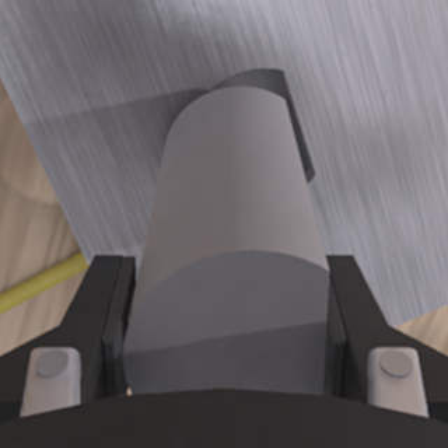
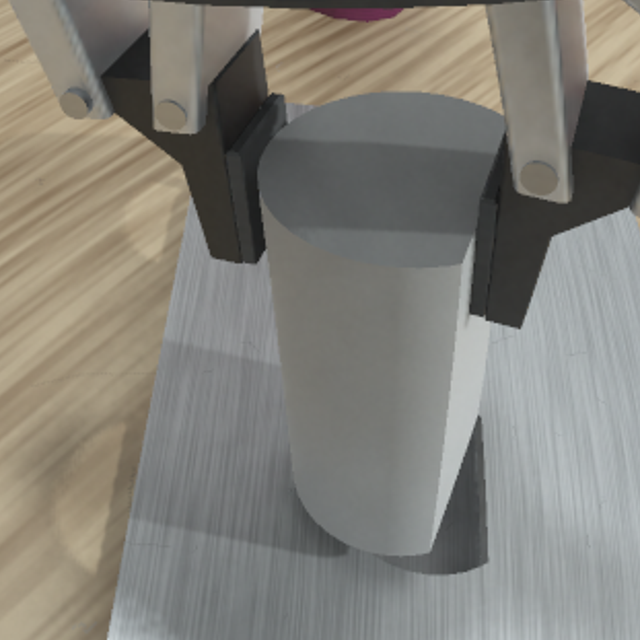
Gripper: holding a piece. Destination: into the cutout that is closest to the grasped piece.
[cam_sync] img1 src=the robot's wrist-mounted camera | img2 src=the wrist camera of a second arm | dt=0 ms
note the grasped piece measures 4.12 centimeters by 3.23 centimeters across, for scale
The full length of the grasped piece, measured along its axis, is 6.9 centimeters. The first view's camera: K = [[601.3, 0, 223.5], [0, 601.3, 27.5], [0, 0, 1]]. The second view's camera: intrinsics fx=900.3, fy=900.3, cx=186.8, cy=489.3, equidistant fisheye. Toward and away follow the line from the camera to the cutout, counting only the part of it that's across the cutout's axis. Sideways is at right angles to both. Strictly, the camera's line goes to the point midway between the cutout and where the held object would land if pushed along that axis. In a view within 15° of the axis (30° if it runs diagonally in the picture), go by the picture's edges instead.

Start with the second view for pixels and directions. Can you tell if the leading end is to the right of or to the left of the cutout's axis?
left
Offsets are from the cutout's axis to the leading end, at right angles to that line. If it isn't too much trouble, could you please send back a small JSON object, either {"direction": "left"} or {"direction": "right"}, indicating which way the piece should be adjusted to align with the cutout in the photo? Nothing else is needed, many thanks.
{"direction": "right"}
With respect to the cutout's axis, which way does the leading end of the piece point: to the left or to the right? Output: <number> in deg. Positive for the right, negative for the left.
10
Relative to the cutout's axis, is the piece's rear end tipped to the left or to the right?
left
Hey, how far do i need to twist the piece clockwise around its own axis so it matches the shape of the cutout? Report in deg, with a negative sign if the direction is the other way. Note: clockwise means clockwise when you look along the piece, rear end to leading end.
-18
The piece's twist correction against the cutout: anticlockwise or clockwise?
The twist correction is anticlockwise.
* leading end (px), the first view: (240, 157)
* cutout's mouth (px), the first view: (259, 139)
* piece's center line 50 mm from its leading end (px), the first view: (246, 280)
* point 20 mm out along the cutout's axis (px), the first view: (278, 173)
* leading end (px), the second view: (397, 463)
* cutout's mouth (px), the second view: (427, 479)
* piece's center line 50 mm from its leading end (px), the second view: (405, 271)
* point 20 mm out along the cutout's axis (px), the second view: (451, 422)
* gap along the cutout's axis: 5.0 mm
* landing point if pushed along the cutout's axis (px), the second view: (393, 477)
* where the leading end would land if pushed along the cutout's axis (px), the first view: (236, 149)
